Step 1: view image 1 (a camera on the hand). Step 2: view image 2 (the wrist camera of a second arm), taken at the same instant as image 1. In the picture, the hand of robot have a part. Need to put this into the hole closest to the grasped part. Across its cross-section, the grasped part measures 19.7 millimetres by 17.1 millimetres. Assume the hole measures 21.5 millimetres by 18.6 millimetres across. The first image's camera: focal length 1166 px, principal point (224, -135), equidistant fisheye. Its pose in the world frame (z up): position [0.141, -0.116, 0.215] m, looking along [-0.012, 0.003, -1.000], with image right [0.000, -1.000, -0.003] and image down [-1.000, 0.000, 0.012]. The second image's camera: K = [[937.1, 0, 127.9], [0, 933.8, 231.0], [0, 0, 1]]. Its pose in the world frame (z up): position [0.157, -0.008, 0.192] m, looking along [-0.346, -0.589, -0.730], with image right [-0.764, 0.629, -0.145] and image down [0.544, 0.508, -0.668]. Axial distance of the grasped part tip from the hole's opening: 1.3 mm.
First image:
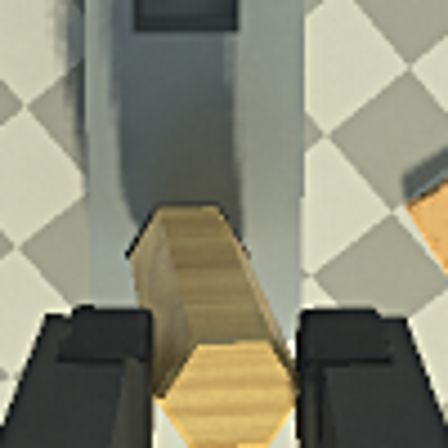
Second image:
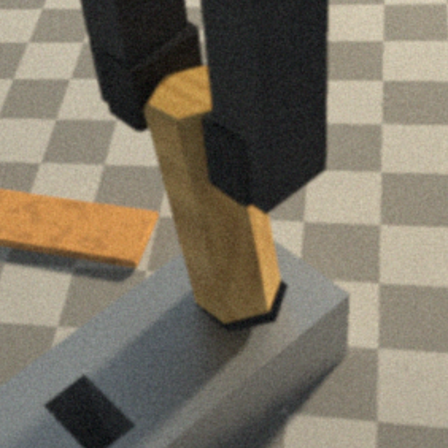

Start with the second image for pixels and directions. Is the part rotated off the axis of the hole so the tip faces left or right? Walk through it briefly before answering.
Tip at (238, 293)
50 mm back along its center line: (198, 114)
If it were straight, that would be at (222, 128)
The difference has a component of 23.0 px left
At about 5.32 px/mm, that's 23.0 / 5.32 = 4.3 mm
Its back end leans asin(4.3 / 50) = 5° that way, so its tip points right
Final answer: right
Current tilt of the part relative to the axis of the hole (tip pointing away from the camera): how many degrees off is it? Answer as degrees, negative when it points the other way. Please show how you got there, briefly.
If it were straight, the part would be seen about 38° from end-on
It's seen about 44° from end-on
Its back end leans 44 - 38 = 6° away from the camera, so its tip points toward the camera
Final answer: -6
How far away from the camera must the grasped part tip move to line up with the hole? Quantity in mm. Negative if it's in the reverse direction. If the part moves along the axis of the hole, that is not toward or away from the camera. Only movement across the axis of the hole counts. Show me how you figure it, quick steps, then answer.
The second image: tip at (238, 293), hole at (241, 295)
The first image: tip at (187, 252), hole at (187, 255)
Let g be the gap along the axis, d the offset away from the second image's camera, and s the offset to the right in the second image
s ≈ -0.7 mm
In the second image it looks 0.4 mm out along the axis: 0.62 g + 0.79 d = 0.4
In the first image it looks -0.1 mm across the axis (right is positive): 0.83 d - 0.56 s = -0.1
Solving: g = 1.4 mm, d = -0.6 mm
Final answer: 0.6
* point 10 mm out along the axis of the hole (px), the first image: (185, 275)
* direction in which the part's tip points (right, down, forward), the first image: [-0.13, -0.01, 0.99]
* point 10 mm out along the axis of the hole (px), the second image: (239, 267)
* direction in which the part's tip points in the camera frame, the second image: [0.23, 0.73, 0.65]
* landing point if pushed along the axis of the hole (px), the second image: (238, 297)
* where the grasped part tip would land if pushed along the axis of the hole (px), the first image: (187, 250)
